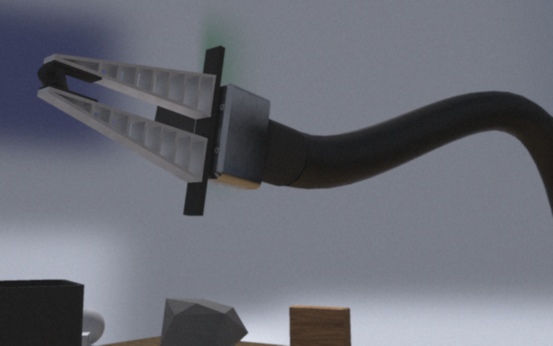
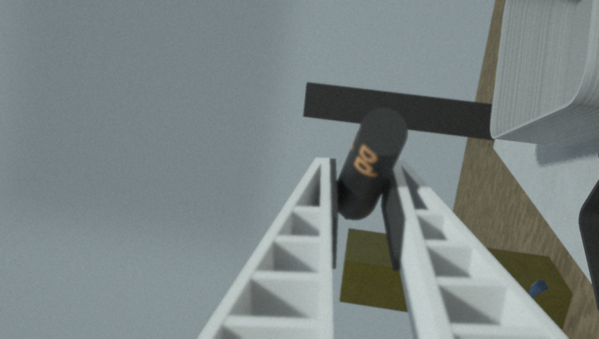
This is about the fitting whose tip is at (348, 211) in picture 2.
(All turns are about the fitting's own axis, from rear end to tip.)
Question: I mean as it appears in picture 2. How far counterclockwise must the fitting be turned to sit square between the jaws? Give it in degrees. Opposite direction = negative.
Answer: 16
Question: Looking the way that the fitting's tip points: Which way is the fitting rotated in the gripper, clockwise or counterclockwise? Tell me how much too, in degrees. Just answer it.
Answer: Clockwise, 16°
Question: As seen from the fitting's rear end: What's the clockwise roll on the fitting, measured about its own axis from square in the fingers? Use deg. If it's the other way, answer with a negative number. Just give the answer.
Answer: 16
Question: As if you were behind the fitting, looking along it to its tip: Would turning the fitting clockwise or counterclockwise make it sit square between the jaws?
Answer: Counterclockwise
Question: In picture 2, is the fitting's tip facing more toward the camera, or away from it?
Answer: Away
